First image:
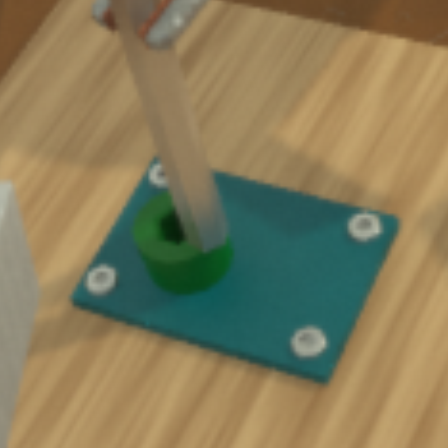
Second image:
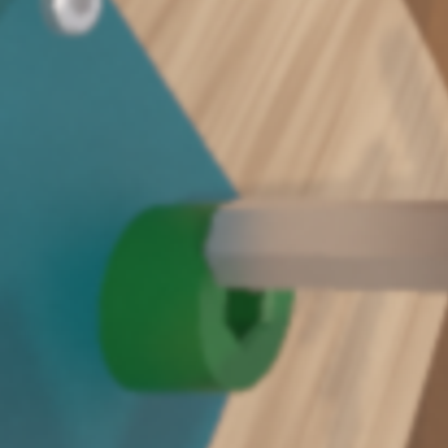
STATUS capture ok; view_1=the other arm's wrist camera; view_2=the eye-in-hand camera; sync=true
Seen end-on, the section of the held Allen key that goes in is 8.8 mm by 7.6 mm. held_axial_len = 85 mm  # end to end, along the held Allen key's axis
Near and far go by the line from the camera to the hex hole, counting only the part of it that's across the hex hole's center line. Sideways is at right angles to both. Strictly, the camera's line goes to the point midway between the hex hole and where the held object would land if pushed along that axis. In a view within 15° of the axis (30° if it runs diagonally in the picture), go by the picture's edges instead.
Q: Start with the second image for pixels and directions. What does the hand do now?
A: Tilt the held Allen key's rear end 2° up in the image, pivoting on its tip. Twist it 13° counterclockwise, as seen from its rear end. Shift the held Allen key 5.1 mm down in the image and 6.1 mm away from the camera. Then slide it straight in.
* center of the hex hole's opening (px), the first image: (176, 224)
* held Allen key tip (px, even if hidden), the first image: (208, 236)
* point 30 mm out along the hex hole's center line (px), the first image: (140, 126)
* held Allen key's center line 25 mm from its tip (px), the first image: (181, 151)
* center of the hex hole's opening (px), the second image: (250, 294)
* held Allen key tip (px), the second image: (226, 241)
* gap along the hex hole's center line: 0.3 mm
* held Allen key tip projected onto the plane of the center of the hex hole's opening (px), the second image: (223, 241)
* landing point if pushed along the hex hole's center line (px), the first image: (209, 237)
